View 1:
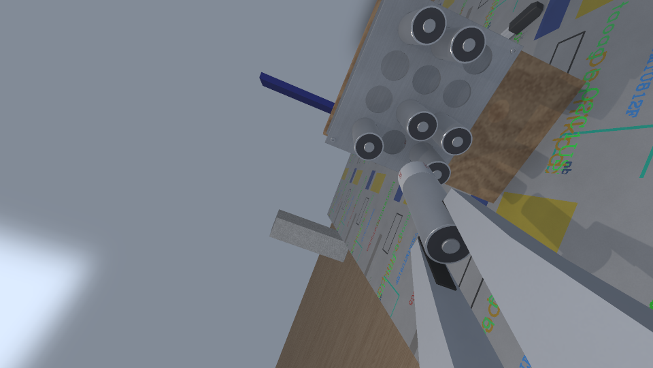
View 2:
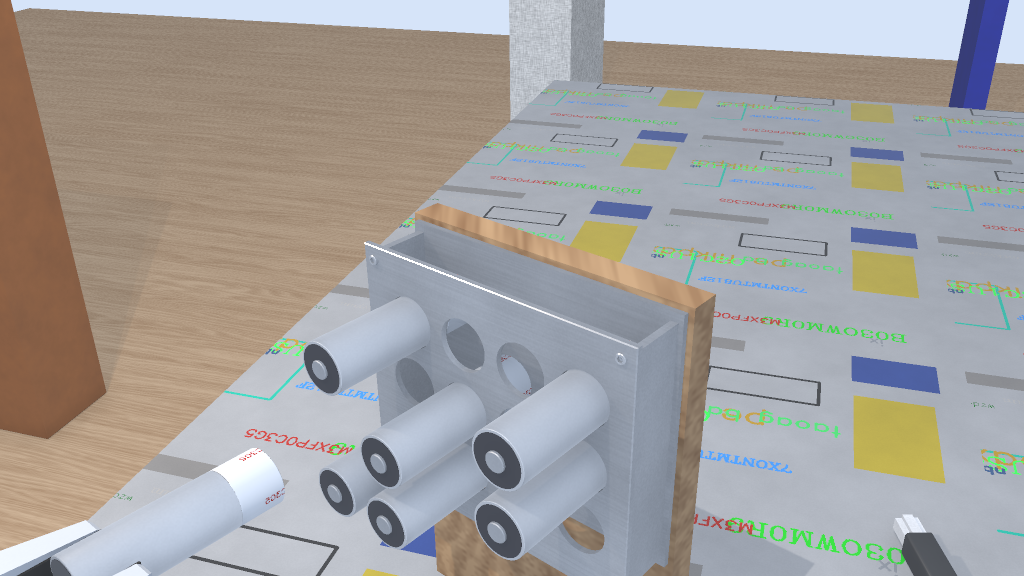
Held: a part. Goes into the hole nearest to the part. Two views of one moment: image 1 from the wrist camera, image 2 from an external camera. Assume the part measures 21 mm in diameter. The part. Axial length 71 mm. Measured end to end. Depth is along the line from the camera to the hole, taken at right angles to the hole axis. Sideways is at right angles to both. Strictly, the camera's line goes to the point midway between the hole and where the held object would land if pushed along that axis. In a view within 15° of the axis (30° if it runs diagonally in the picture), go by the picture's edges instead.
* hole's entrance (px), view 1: (393, 142)
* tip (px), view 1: (414, 176)
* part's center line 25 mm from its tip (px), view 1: (424, 195)
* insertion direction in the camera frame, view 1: [0.04, -0.44, 0.90]
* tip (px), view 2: (266, 475)
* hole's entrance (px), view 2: (414, 383)
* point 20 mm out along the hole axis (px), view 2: (376, 405)
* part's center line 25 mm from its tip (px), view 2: (202, 511)
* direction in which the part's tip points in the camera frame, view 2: [0.65, -0.34, 0.68]
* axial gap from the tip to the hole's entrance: 7.17 cm
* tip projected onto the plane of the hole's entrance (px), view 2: (416, 386)
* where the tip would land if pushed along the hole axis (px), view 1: (395, 141)
